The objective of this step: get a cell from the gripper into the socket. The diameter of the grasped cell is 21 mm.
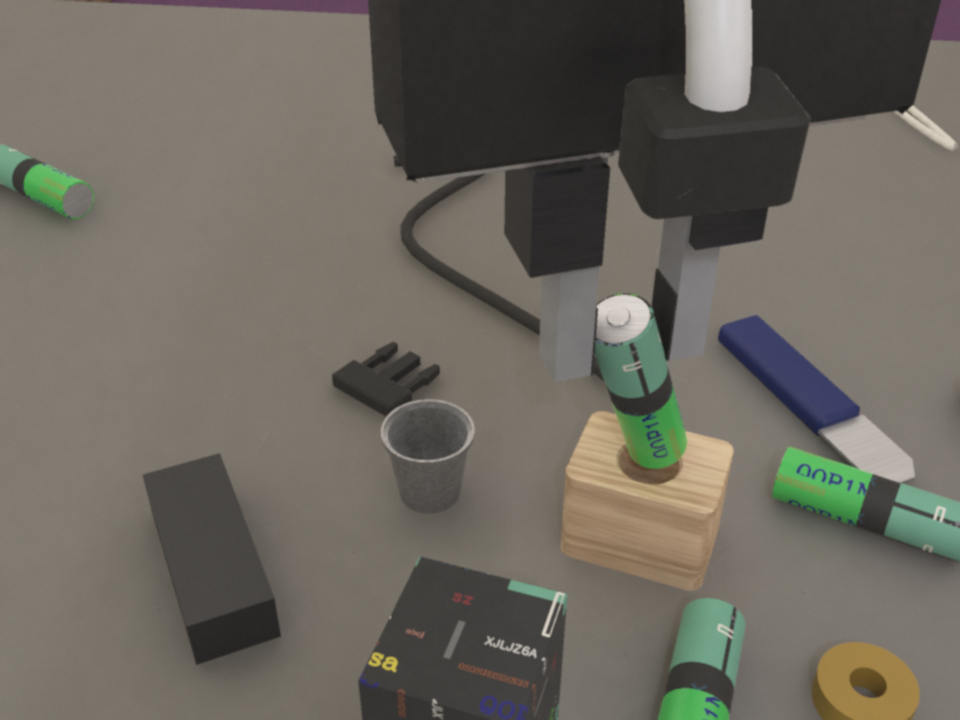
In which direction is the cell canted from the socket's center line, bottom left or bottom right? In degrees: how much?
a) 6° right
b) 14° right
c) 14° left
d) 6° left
b

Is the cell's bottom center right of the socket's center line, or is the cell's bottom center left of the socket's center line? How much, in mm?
Right, 2 mm

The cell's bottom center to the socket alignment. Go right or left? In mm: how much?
Left, 2 mm

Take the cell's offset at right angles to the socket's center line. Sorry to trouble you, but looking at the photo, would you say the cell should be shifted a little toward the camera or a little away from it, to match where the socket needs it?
toward

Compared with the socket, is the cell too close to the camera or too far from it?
Too far

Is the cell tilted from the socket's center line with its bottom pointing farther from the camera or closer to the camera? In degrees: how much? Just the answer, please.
Farther, 16°

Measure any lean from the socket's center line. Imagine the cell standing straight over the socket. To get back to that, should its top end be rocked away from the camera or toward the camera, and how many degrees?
Away from the camera, 16 degrees.
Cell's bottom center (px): (657, 443)
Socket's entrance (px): (649, 461)
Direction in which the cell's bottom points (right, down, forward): [0.29, 0.60, 0.74]
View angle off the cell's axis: 35°
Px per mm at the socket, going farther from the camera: 1.9
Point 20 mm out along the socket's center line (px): (655, 418)
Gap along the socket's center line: 6 mm
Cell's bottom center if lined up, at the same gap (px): (651, 449)
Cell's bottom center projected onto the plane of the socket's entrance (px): (656, 456)
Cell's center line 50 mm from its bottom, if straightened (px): (673, 330)
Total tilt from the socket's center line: 21°
